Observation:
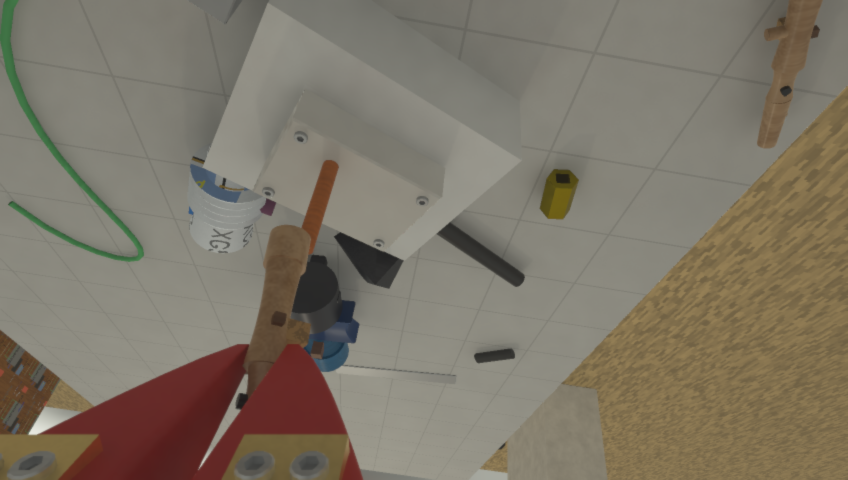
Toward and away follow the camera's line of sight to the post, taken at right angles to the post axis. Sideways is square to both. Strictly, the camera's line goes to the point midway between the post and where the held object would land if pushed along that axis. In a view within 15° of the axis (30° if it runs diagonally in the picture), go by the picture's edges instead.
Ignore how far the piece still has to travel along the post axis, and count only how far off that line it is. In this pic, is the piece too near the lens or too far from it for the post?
Too near

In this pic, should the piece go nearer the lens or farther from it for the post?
Farther

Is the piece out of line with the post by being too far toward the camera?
Yes

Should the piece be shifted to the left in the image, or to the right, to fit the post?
It should be shifted to the right.

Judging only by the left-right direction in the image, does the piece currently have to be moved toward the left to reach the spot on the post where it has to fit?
No

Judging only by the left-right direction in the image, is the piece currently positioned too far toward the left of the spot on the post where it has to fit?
Yes

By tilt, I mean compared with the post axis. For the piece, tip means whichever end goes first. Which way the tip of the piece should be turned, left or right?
It should be turned to the right.

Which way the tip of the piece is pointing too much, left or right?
It points too much to the left.

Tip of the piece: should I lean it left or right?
Right.
